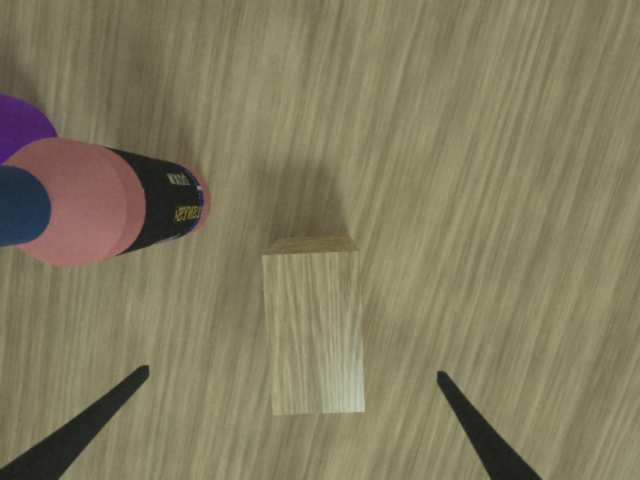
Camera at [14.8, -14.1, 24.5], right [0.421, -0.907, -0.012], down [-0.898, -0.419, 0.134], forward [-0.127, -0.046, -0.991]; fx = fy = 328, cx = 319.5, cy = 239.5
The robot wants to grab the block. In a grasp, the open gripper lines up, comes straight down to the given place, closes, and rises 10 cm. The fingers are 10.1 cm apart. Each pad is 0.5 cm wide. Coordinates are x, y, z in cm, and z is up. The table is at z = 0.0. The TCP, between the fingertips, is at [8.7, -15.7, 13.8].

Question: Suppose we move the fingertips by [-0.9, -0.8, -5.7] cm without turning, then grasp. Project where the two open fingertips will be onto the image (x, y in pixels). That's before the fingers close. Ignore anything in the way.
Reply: [214, 334] and [405, 337]

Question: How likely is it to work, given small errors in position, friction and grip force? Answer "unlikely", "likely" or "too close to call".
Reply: unlikely
